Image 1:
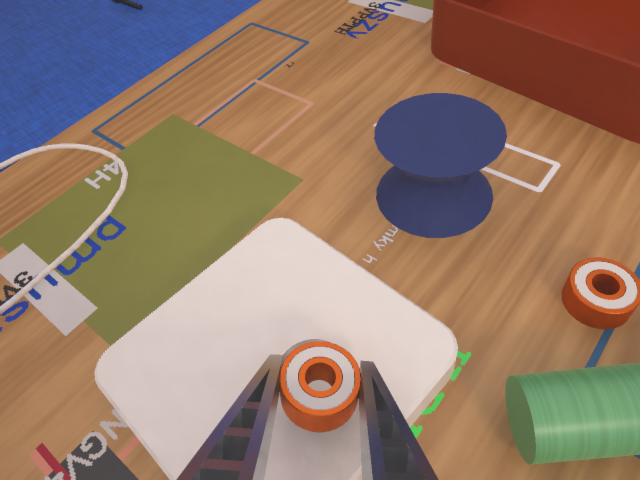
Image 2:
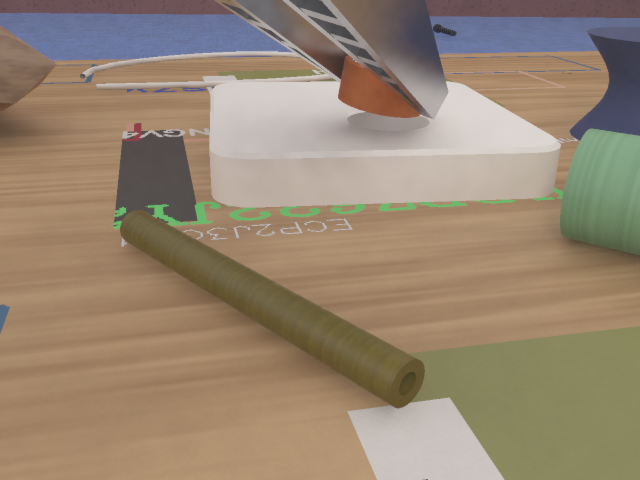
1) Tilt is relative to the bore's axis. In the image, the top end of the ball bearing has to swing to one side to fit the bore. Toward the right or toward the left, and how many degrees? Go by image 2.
Toward the left, 9°
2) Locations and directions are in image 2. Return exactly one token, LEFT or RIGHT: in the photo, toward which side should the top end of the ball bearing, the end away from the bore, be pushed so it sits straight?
LEFT
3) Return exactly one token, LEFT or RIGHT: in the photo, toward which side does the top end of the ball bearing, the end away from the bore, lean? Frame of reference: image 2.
RIGHT
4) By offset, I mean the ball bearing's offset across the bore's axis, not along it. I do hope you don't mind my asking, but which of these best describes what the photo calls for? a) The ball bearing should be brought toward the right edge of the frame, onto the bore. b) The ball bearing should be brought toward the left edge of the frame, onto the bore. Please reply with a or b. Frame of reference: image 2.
a
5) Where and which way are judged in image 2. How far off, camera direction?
10.2 mm too close to the camera.
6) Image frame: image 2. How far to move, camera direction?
10.2 mm away from the camera.
